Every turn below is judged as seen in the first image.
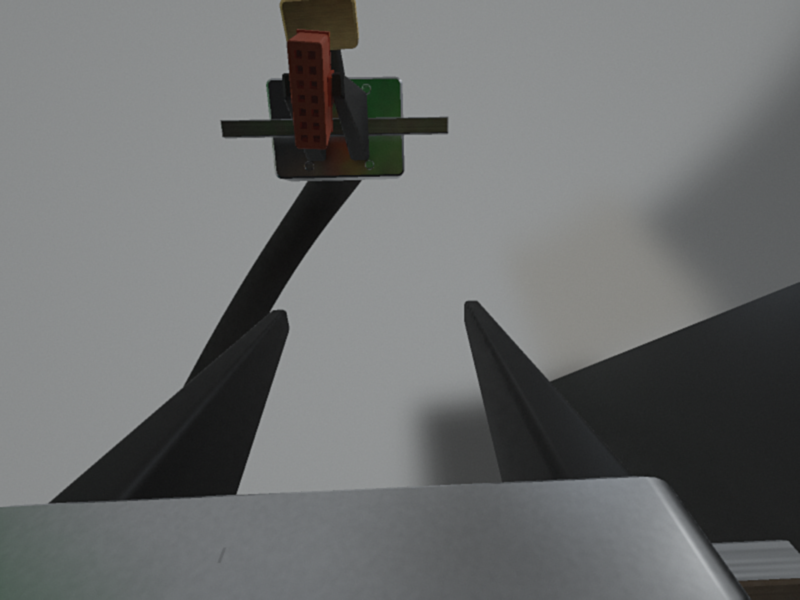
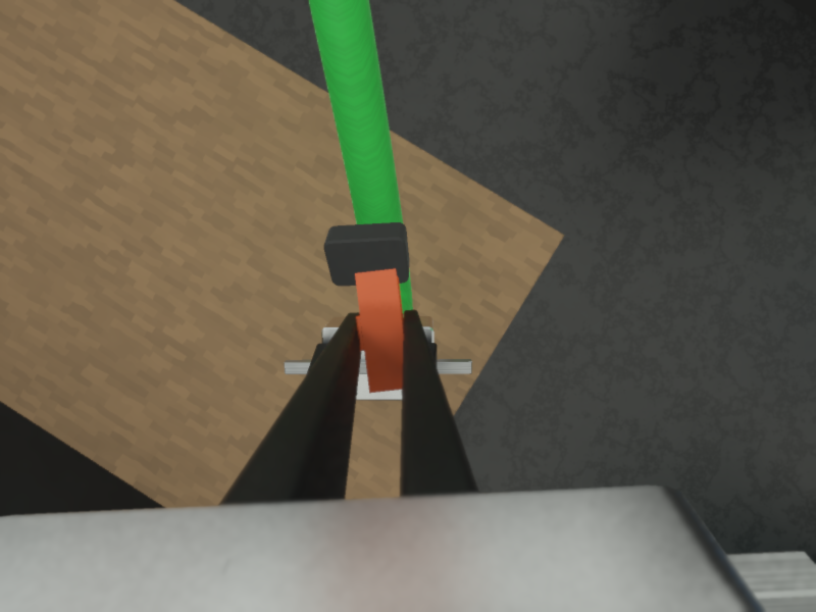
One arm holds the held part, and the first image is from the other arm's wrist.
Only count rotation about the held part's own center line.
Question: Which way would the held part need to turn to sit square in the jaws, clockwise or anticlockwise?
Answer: Anticlockwise
